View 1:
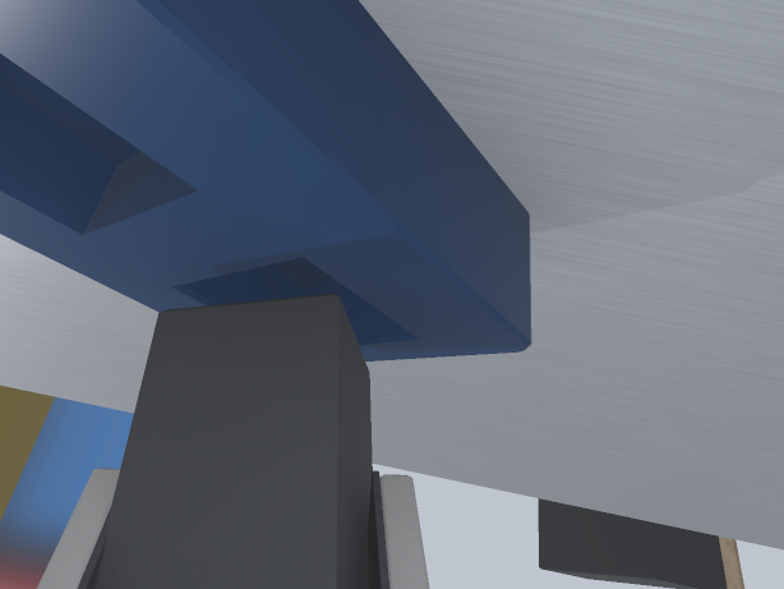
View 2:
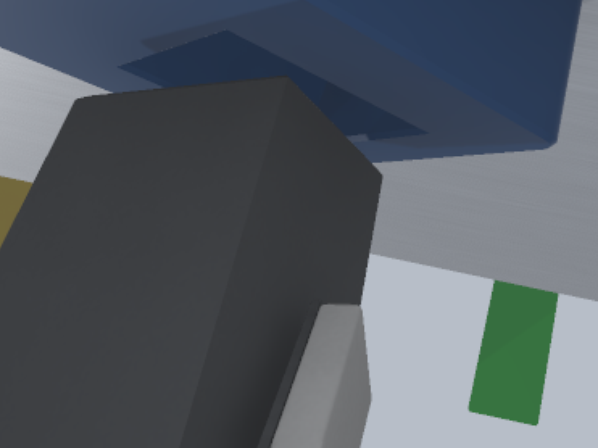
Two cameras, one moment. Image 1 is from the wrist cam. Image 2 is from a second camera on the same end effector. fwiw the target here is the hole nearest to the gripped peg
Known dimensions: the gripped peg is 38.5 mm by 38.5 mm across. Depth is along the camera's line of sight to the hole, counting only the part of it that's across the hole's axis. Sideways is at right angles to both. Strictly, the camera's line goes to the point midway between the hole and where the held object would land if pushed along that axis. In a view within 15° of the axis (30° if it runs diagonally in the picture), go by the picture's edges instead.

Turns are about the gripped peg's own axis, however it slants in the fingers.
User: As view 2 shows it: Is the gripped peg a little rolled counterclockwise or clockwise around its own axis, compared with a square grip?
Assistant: Counterclockwise
